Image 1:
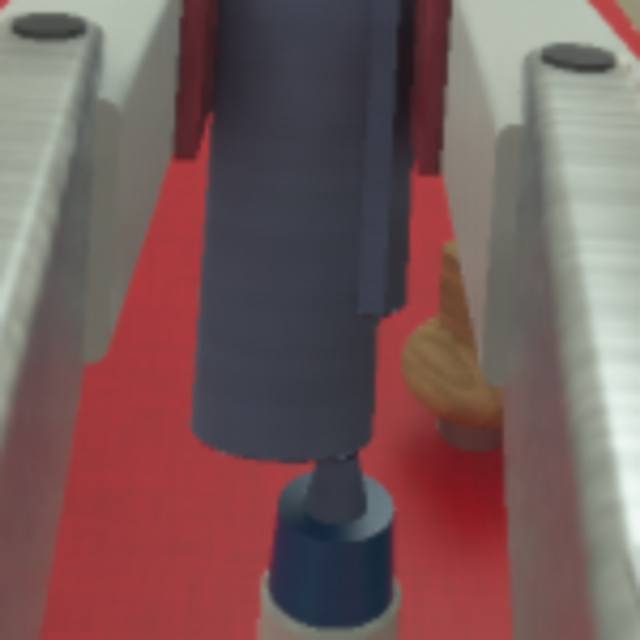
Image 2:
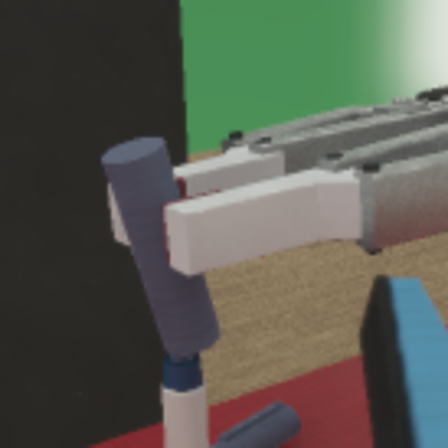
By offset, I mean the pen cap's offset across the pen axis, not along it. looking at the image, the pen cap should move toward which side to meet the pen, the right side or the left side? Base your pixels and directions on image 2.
the left side
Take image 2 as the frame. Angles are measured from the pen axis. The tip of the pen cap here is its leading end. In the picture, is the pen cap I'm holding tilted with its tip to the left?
No
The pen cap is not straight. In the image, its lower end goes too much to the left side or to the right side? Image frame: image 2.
right
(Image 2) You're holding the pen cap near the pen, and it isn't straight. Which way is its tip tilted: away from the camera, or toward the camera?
away
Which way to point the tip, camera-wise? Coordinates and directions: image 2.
Toward the camera.
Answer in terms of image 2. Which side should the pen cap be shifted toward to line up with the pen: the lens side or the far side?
the far side
